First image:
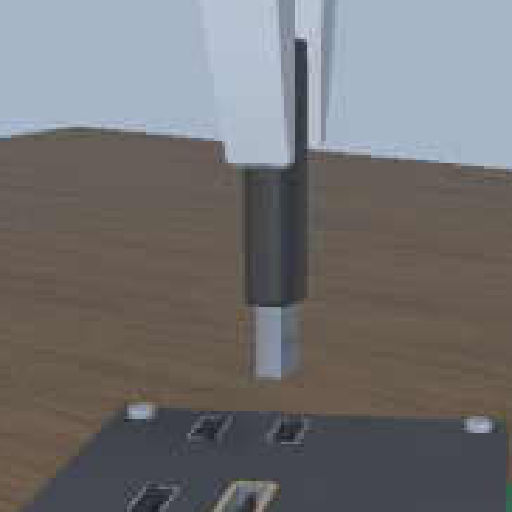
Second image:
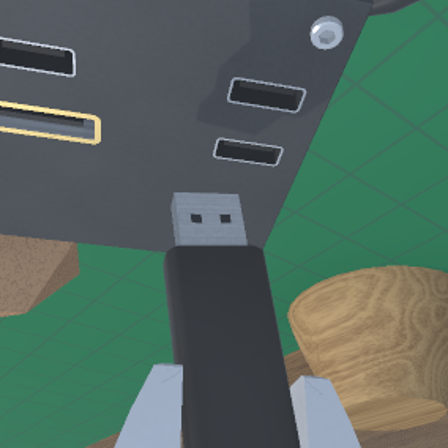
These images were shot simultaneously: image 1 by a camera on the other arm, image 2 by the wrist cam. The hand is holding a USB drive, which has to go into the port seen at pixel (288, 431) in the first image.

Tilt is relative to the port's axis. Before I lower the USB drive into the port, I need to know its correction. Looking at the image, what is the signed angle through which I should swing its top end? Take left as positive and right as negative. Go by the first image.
2.0°
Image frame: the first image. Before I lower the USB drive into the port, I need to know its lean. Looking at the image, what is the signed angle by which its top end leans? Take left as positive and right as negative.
-2.0°
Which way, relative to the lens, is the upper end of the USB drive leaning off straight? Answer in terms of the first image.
Away from the lens
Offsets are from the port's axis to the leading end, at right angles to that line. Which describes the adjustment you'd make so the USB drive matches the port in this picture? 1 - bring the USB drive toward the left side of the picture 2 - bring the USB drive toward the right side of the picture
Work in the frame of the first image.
2
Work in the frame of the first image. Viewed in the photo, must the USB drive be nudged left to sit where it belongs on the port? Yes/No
No
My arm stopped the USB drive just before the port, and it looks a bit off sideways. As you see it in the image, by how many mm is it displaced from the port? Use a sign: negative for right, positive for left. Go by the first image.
+2 mm
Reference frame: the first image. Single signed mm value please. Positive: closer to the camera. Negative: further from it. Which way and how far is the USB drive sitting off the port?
8
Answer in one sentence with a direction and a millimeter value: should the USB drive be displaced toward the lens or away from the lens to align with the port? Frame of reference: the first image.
It should be displaced 8 mm away from the lens.
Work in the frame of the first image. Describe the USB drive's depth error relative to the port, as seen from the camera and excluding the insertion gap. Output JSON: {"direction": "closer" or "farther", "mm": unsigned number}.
{"direction": "closer", "mm": 8}
